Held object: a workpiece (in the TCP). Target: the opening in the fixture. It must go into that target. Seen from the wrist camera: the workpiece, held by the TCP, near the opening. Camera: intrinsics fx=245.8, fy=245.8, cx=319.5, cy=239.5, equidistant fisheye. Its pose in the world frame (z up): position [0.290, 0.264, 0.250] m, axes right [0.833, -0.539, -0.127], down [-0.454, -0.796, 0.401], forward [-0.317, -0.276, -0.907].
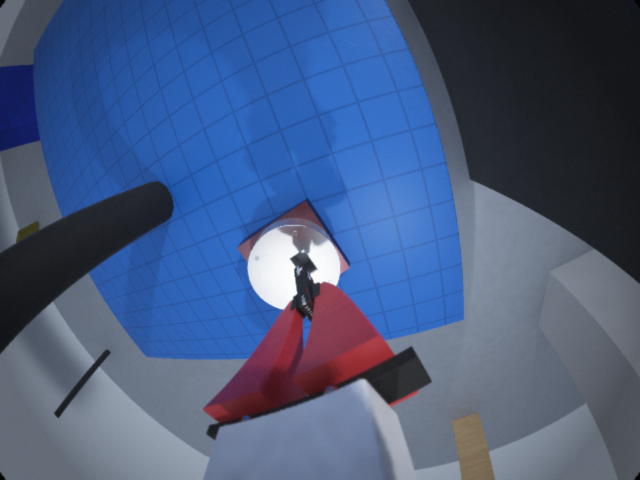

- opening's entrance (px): x=304, y=264
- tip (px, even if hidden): x=303, y=273
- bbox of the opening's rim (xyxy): [290, 250, 317, 277]
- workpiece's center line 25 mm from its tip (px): x=306, y=285
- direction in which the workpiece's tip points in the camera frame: [-0.15, -0.24, 0.96]

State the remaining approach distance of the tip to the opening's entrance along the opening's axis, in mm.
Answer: Unclear from this far: probably 18 to 42 mm. A closer look would help.
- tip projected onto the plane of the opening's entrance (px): x=302, y=261
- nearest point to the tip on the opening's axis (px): x=305, y=276

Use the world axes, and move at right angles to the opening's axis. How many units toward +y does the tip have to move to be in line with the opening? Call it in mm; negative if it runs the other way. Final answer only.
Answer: -3

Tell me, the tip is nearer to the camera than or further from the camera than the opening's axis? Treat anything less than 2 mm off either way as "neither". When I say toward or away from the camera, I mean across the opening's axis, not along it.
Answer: nearer

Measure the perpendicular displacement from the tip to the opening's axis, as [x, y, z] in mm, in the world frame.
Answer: [-0.1, -3.1, 0.0]

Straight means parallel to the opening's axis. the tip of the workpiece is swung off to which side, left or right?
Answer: left

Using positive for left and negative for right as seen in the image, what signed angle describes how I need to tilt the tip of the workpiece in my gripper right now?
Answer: -3.1°

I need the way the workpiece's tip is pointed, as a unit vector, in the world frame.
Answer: [-0.32, 0.00, -0.95]

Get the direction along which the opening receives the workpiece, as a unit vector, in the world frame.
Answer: [-0.26, 0.00, -0.96]
